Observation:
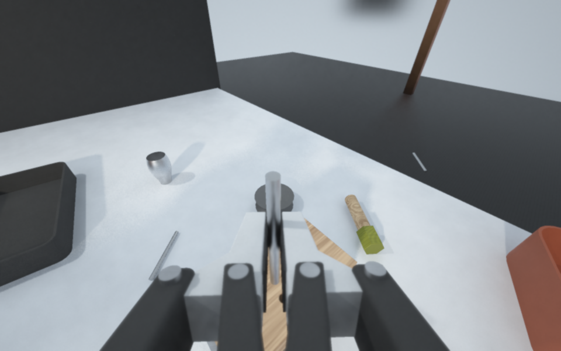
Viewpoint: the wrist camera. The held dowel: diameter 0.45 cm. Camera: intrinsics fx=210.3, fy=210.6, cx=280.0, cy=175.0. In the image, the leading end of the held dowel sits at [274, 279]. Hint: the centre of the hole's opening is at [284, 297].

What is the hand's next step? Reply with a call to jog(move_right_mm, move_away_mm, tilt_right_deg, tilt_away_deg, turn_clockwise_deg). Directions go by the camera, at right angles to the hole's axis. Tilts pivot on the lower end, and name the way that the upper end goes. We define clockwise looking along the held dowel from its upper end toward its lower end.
jog(5.3, 7.2, 0, 0, 0)

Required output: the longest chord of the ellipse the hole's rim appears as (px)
11

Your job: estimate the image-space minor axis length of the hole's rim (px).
10

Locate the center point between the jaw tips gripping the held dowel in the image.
[273, 228]

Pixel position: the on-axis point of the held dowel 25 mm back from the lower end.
[274, 249]

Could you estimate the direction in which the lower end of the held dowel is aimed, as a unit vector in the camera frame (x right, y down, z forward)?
[-0.01, 0.78, 0.62]

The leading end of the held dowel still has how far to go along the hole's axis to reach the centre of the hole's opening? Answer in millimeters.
37.2 mm

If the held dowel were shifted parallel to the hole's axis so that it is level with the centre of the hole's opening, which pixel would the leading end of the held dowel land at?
[274, 310]

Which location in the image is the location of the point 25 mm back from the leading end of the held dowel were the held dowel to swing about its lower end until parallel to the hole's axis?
[274, 249]
